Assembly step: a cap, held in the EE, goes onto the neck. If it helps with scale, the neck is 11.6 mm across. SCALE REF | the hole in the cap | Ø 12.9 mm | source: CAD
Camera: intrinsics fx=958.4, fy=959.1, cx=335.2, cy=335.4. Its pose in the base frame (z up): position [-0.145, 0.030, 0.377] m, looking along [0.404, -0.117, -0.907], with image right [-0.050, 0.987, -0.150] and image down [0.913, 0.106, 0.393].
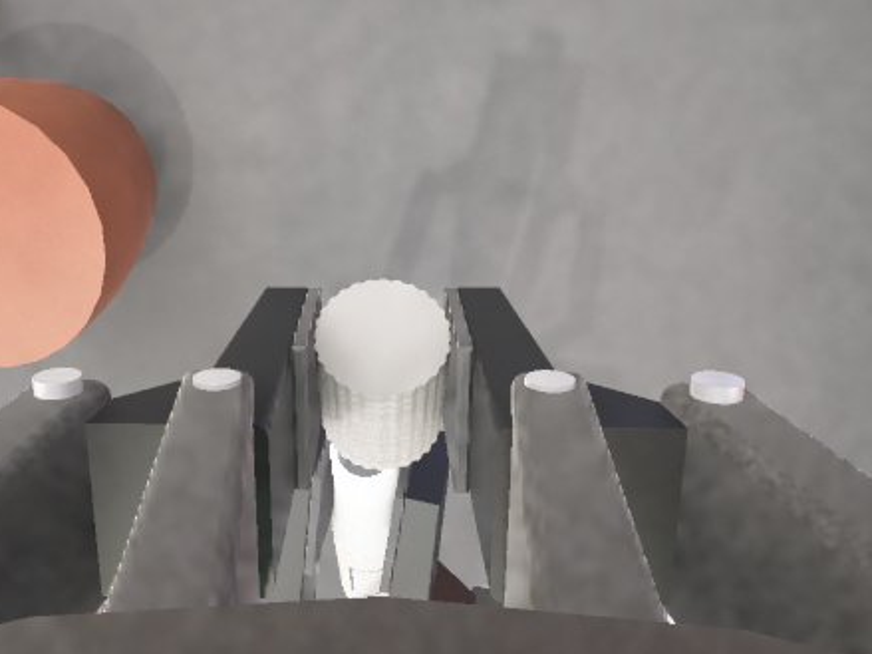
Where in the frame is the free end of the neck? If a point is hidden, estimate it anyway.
[364, 449]
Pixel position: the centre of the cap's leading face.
[382, 415]
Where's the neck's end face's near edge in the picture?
[365, 483]
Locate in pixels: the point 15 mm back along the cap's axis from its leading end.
[382, 363]
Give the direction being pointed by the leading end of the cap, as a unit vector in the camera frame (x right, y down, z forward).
[0.04, 0.53, 0.85]
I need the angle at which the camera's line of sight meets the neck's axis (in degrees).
18
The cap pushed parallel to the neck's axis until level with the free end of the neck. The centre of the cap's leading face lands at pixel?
[381, 464]
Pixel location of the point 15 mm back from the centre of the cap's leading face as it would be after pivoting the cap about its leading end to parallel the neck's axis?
[382, 374]
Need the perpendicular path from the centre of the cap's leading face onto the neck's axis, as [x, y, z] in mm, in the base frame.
[-1.4, -3.0, -1.5]
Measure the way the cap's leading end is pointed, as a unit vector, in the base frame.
[0.82, 0.00, -0.57]
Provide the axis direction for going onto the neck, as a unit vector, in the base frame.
[0.75, -0.02, -0.66]
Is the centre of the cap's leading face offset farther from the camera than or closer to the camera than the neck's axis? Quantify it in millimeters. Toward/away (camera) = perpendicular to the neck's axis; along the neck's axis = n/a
2.5 mm closer
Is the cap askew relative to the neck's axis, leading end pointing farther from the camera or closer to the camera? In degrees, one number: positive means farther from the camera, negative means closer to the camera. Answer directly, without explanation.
-7
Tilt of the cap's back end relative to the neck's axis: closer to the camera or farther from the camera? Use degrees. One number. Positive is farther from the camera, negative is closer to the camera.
7
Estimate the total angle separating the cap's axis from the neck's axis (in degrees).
7
